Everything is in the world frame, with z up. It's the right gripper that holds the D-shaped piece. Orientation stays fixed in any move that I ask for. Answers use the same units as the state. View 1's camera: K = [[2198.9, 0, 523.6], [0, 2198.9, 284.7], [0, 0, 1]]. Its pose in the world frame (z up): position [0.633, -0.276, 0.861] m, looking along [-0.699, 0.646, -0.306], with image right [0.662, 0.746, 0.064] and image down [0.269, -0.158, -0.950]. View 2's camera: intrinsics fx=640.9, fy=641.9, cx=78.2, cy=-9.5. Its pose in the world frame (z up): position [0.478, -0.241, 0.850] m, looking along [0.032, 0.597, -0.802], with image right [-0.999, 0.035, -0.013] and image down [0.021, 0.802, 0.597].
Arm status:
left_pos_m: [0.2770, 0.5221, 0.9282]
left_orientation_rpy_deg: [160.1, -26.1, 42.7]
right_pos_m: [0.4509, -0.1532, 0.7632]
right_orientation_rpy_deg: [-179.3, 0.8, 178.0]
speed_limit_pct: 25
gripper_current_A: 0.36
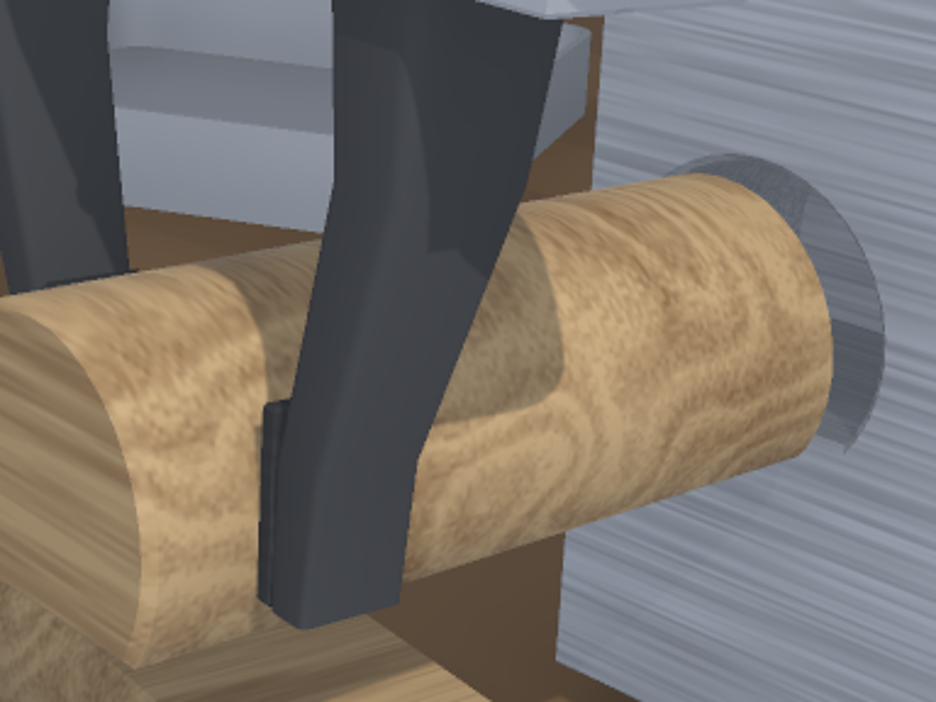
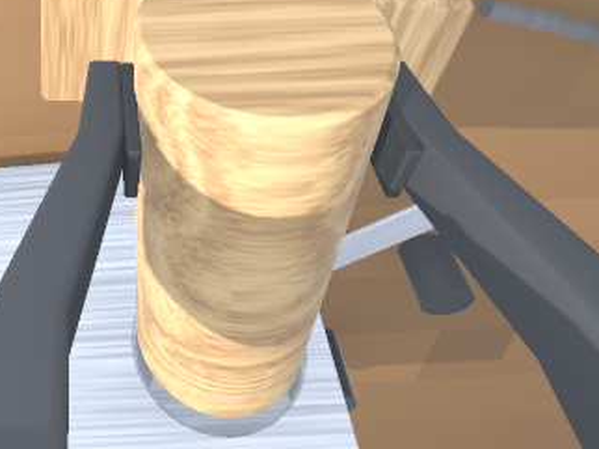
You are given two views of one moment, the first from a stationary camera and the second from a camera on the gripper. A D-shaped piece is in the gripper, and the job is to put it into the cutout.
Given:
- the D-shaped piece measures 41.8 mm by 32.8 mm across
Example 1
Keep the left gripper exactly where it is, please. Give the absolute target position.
[0.2770, 0.5221, 0.9282]
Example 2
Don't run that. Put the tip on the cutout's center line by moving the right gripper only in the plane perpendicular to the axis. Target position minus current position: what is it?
[0.0003, 0.0000, 0.0001]
